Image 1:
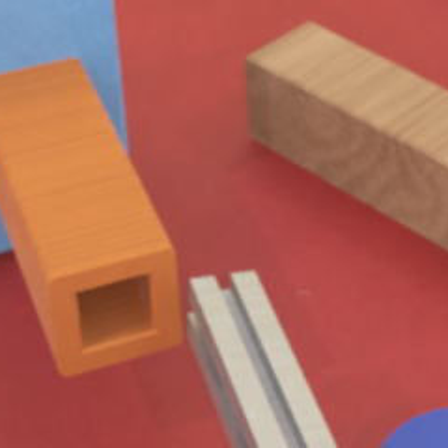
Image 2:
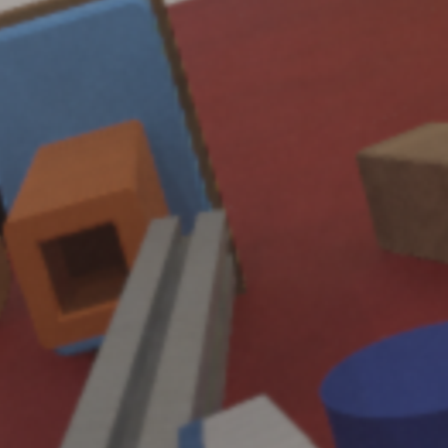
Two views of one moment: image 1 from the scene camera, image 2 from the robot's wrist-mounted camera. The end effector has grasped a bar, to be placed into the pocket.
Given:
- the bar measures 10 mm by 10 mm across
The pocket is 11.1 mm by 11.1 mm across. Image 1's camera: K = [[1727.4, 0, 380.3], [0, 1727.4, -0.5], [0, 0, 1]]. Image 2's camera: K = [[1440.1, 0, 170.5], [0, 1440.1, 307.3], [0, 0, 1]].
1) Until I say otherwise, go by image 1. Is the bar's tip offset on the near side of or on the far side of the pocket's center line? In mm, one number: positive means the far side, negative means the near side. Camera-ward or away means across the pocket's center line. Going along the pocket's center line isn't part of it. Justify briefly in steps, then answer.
Image 1: tip at [220, 302], pocket at [117, 313]
Image 2: tip at [194, 250], pocket at [87, 270]
Let g be the gap along the axis, d the offset away from image 1's camera, and s the offset to the right in image 1
s ≈ 14.6 mm
In image 1 it looks 4.9 mm out along the axis: 0.67 g + 0.74 d - 0.03 s = 4.9
In image 2 it looks 13.8 mm across the axis (right is positive): 0.67 d + 0.74 s = 13.8
Solving: g = 3.0 mm, d = 4.5 mm
So: 4.5

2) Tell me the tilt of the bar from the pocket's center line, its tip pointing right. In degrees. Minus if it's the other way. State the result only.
3

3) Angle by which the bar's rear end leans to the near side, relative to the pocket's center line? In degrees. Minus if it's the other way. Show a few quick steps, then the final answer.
If it were straight, the bar would be seen about 44° from end-on
It's seen about 40° from end-on
Its rear end leans 44 - 40 = 4° to the near side, so its tip points to the far side
So: 4

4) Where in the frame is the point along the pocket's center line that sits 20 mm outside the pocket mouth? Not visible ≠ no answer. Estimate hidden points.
[155, 401]

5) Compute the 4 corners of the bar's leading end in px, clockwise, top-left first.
[189, 278], [254, 270], [250, 324], [186, 333]

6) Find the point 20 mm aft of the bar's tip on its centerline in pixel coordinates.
[256, 385]

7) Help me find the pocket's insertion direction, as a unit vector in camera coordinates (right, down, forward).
[-0.39, -0.48, 0.79]

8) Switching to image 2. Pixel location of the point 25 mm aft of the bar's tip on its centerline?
[183, 296]

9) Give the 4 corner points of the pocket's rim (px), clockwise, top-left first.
[37, 244], [114, 222], [137, 296], [61, 317]

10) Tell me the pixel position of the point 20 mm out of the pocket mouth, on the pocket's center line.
[79, 312]

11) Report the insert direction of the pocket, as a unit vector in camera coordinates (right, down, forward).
[-0.01, -0.29, 0.96]

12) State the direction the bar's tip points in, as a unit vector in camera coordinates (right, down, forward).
[0.07, -0.26, 0.96]

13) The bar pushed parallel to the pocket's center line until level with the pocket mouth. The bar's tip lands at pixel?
[193, 244]

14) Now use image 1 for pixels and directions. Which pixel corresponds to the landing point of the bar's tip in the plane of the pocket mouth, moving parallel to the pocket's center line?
[214, 289]

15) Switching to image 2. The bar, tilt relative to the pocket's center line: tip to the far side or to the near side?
far side

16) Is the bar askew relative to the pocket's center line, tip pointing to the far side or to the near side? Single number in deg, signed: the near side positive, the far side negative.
-2
